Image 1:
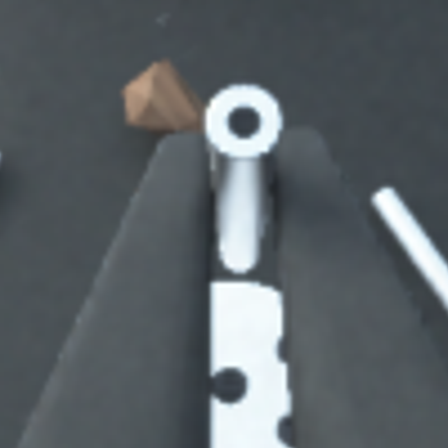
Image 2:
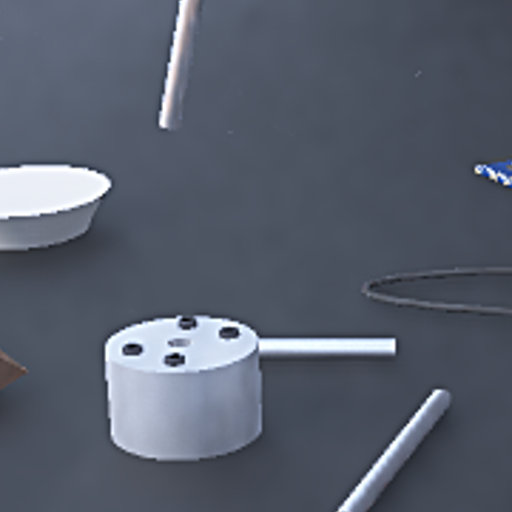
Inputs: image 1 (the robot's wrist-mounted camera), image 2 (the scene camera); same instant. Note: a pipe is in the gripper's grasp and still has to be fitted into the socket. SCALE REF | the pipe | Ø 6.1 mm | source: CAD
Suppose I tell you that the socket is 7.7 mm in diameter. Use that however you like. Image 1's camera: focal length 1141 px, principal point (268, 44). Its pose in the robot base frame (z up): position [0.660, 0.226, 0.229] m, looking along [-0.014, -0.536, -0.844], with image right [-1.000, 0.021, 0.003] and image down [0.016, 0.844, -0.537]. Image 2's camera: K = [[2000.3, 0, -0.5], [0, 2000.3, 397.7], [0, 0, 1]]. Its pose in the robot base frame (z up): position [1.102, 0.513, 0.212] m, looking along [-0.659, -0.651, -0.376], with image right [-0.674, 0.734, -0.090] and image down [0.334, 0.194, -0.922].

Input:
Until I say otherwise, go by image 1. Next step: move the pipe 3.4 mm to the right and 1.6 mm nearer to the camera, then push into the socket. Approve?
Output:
No. That move goes the wrong way. Tilt the pipe's top 16 degrees further from the camera, pivoting on its leading end. Move the pipe 3.4 mm to the left and 1.6 mm nearer to the camera. Then slide it straight in.
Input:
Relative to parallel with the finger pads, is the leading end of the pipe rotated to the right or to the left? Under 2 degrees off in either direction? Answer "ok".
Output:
ok
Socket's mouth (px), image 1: (230, 385)
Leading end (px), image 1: (240, 251)
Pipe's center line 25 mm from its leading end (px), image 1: (241, 229)
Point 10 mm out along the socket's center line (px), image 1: (228, 370)
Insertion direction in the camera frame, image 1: [0.00, 0.54, 0.84]
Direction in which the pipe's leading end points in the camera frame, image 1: [-0.03, 0.29, 0.96]
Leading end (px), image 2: (169, 124)
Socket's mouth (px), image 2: (180, 342)
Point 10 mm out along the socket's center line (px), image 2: (178, 311)
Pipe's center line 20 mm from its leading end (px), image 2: (181, 60)
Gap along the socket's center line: 66.0 mm
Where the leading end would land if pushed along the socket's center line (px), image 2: (182, 338)
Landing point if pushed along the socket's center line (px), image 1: (246, 376)
